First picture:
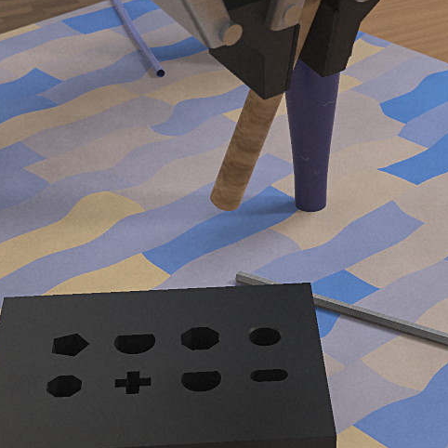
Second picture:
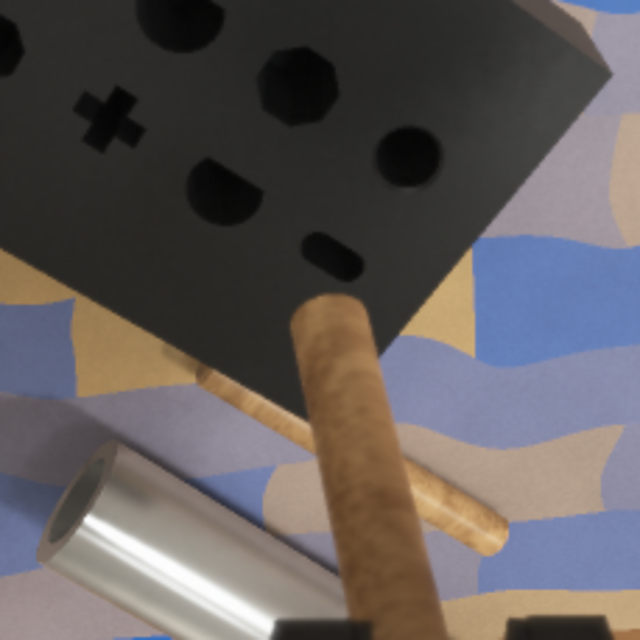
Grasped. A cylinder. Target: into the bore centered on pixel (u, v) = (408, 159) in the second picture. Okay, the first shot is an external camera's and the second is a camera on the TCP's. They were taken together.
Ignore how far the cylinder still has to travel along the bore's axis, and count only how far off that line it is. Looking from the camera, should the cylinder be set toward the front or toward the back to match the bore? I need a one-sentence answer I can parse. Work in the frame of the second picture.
It should be set toward the back.

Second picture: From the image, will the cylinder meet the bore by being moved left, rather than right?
No

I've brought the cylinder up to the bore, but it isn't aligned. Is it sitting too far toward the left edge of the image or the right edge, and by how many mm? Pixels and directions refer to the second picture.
The left edge, 10 mm

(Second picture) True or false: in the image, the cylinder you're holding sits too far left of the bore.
True

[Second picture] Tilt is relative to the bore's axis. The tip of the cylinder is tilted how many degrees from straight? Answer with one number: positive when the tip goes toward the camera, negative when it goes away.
+19°

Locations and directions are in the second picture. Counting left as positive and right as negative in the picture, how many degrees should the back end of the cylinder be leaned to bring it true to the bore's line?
8°
